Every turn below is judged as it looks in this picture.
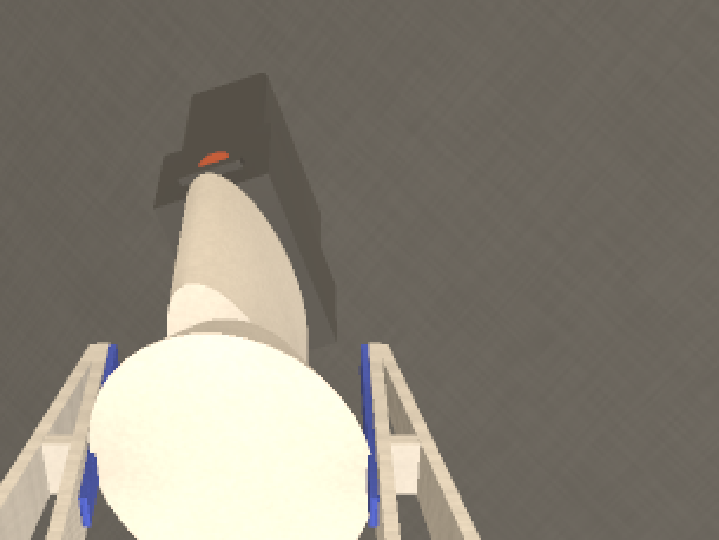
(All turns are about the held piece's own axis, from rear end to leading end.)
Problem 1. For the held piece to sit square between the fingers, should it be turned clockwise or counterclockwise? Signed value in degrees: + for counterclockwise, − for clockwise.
-19
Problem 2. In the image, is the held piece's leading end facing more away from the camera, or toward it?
Away
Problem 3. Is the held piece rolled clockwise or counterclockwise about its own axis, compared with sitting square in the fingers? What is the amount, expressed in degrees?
19° counterclockwise
